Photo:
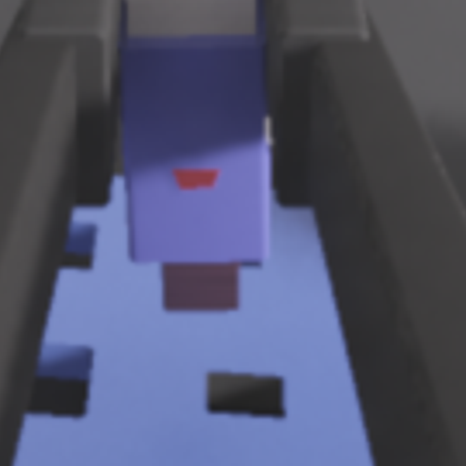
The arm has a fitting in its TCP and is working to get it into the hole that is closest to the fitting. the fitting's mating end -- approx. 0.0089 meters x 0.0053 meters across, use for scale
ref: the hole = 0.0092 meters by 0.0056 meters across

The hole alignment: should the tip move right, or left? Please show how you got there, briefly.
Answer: Tip at (201, 293), hole at (245, 394)
Gap along the axis ≈ 11.4 mm
Pushed straight in, it lands at (194, 371)
Its miss has a component of 52.6 px left
Scale that way ≈ 8.6 px/mm
Offset = 52.6 / 8.6 = 6.1 mm
Answer: Right
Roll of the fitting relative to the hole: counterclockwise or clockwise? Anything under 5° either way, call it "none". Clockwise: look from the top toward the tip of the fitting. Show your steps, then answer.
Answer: Across its tip, its midline runs from (165, 294) to (238, 292)
Matched to the hole, that would run from (165, 293) to (238, 293)
So it's rolled about 2° counterclockwise
Answer: none
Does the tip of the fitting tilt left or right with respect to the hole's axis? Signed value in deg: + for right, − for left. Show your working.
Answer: Tip at (201, 293)
30 mm back along its center line: (194, 73)
If it were straight, that would be at (220, 72)
The difference has a component of 25.9 px left
At about 9.15 px/mm, that's 25.9 / 9.15 = 2.8 mm
Its top leans asin(2.8 / 30) = 5° that way, so its tip points right
Answer: 5
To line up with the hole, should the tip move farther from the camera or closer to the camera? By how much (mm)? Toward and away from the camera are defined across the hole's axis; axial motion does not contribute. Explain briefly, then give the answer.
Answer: Tip at (201, 293), hole at (245, 394)
Gap along the axis ≈ 11.4 mm
Pushed straight in, it lands at (194, 371)
Its miss has a component of 15.3 px farther from the camera
Scale that way ≈ 7.58 px/mm
Offset = 15.3 / 7.58 = 2.0 mm
Answer: 2.0 mm closer
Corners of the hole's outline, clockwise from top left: (206, 369), (284, 376), (286, 419), (205, 413)
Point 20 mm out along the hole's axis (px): (259, 253)
